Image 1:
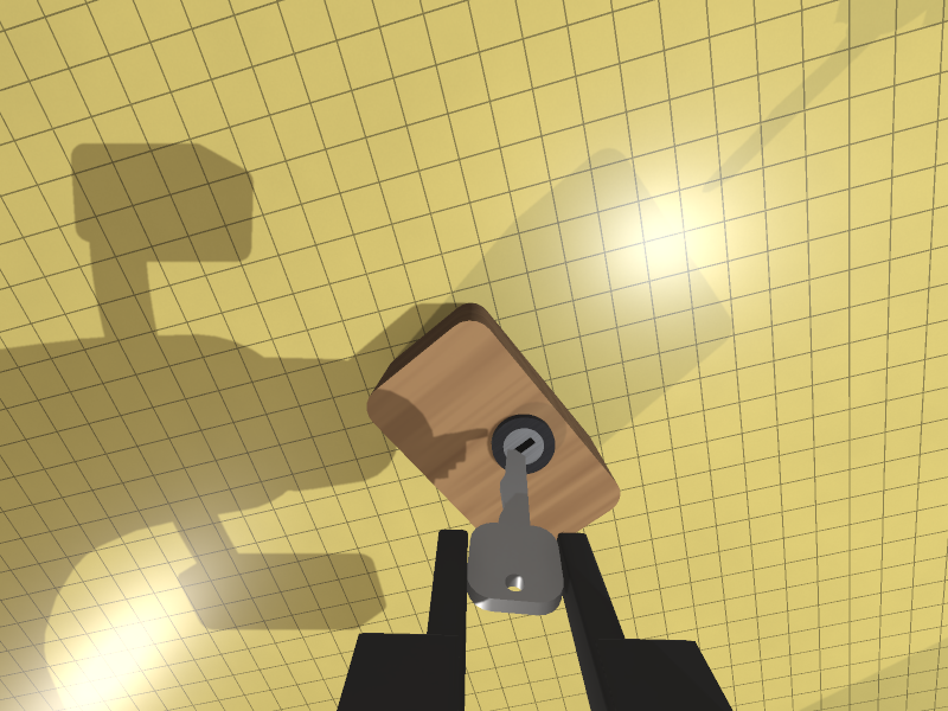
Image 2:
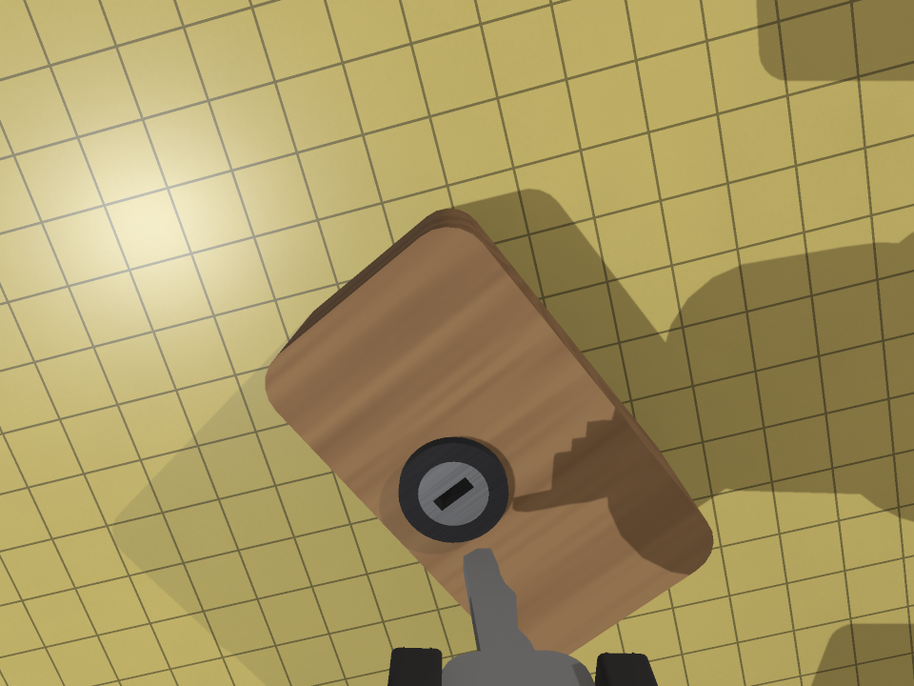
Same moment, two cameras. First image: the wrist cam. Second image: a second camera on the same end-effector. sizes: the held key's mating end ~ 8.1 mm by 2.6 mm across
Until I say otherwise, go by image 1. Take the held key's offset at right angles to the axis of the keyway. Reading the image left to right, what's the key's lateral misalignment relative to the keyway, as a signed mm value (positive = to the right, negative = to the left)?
-4.3 mm
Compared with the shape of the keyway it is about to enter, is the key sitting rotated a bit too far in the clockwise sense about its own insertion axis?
Yes
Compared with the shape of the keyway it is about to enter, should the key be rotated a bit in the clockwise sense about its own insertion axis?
No
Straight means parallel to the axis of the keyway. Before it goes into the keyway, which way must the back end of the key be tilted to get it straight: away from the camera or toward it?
The back end must be tilted 4° toward the camera.
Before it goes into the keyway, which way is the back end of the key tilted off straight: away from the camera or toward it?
The back end is tilted 4° away from the camera.
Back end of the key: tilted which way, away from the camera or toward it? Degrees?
Away from the camera, 4°
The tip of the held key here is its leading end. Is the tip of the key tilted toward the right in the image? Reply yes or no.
yes
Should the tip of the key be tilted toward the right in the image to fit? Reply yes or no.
no
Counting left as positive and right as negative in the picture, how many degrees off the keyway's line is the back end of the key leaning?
5°
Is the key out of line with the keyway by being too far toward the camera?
Yes
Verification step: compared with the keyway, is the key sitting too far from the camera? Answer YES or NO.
NO
